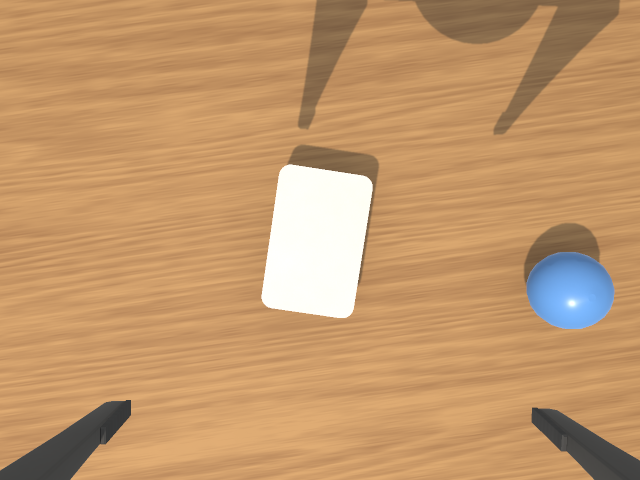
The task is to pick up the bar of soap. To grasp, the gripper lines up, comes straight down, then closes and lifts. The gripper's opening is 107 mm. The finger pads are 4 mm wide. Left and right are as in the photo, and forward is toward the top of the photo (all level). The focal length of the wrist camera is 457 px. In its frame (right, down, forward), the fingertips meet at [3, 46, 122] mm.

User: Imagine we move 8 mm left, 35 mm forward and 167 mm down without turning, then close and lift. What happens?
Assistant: It's held firmly, and lifts cleanly.

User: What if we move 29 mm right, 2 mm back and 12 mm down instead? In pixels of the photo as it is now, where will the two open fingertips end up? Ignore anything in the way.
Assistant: [247, 393] and [606, 399]

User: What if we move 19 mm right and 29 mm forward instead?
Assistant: [203, 299] and [606, 308]

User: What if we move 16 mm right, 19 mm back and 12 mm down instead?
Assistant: [205, 452] and [563, 457]

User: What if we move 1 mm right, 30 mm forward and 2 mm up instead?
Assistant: [128, 297] and [541, 306]

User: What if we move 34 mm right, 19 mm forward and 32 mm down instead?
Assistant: [270, 309] and [586, 316]

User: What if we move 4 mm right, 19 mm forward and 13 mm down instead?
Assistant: [159, 323] and [524, 330]
